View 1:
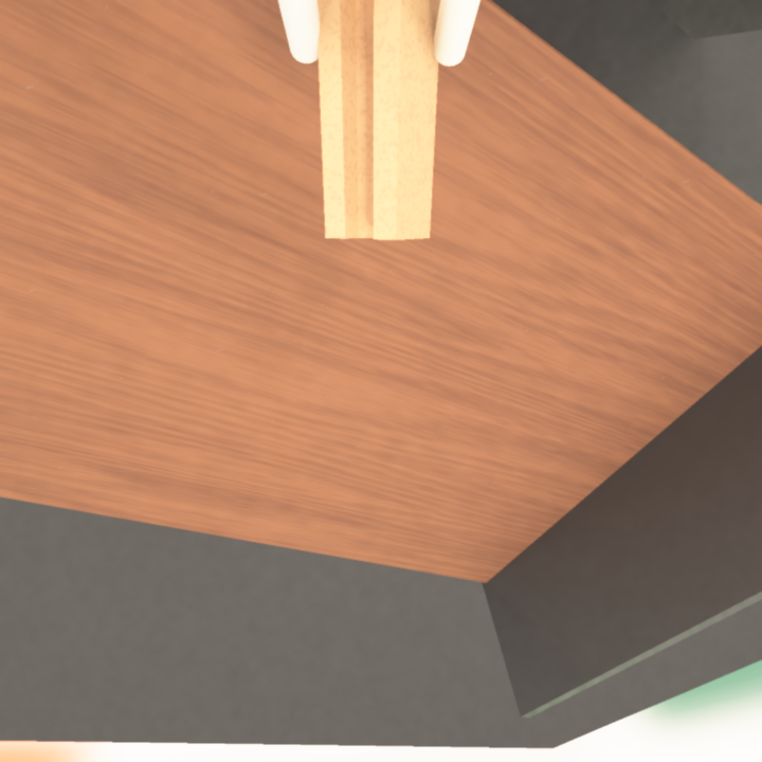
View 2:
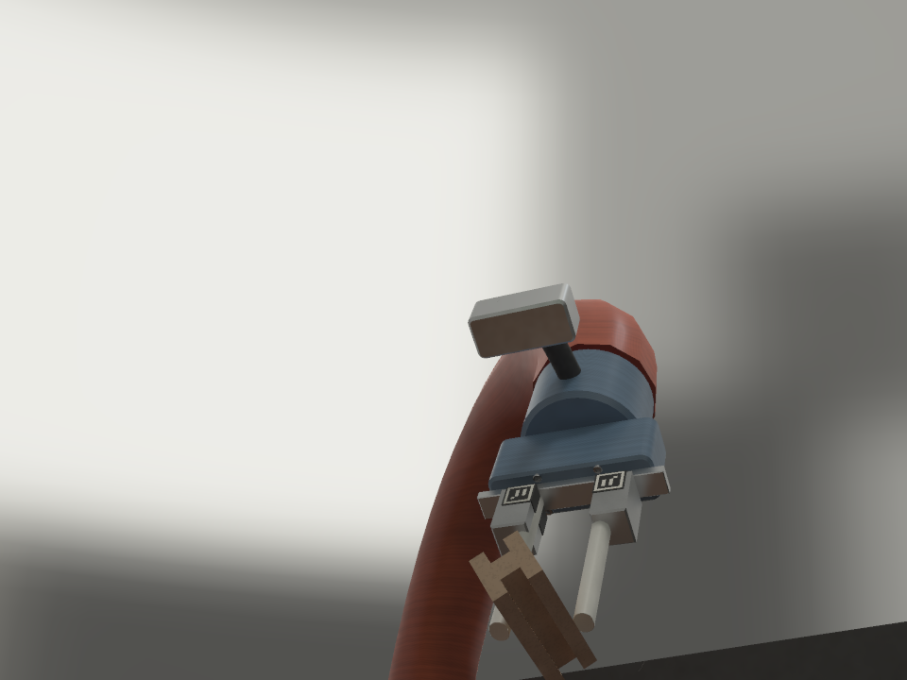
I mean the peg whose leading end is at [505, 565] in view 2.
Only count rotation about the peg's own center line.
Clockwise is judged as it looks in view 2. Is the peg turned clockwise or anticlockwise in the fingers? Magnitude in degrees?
Anticlockwise, 30.5°
